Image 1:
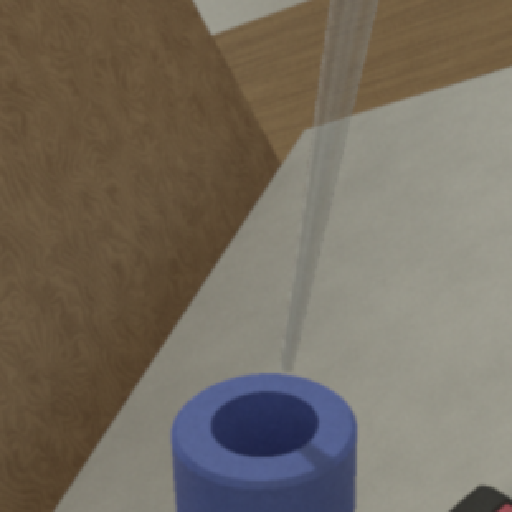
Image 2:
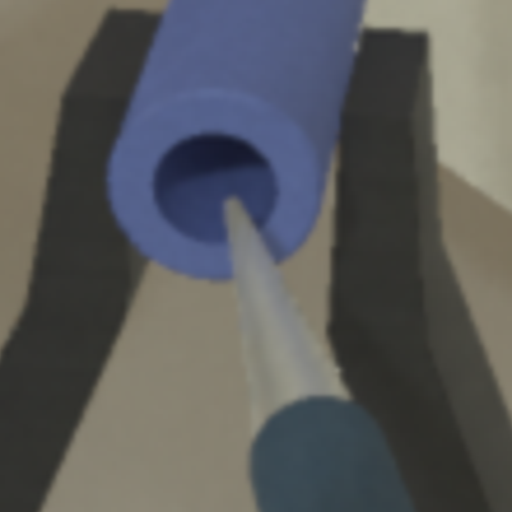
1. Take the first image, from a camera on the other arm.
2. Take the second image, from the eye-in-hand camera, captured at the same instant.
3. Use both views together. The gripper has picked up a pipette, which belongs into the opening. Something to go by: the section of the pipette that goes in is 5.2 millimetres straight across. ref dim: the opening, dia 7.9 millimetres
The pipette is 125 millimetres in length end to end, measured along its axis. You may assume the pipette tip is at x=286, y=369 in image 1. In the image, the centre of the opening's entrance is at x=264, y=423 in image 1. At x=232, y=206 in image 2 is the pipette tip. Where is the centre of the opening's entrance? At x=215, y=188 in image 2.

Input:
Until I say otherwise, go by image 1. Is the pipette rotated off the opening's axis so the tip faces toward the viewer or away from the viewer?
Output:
Toward
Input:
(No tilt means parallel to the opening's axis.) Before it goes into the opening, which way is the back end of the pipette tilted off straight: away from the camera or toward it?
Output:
The back end is tilted 15° away from the camera.
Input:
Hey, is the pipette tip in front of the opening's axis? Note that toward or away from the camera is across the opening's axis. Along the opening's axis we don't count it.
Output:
No
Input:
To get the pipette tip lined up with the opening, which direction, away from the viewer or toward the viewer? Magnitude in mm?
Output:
Toward, 0.9 mm
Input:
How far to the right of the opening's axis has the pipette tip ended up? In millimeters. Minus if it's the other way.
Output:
1.6
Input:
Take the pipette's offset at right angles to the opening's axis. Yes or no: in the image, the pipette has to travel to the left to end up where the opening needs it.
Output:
Yes
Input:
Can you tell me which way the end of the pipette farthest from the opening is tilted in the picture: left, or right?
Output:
Right
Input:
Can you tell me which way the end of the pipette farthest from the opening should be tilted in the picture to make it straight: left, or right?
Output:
Left
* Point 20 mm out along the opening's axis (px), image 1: x=259, y=171
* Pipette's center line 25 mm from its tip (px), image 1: x=350, y=20
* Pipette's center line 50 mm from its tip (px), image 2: x=310, y=437
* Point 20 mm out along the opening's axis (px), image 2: x=169, y=344
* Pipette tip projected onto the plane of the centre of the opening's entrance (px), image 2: x=241, y=177
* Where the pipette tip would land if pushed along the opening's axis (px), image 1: x=286, y=415
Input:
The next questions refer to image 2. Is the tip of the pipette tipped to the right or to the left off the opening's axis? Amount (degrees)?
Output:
Left, 7 deg
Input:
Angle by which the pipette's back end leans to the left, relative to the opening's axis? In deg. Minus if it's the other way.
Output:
-7
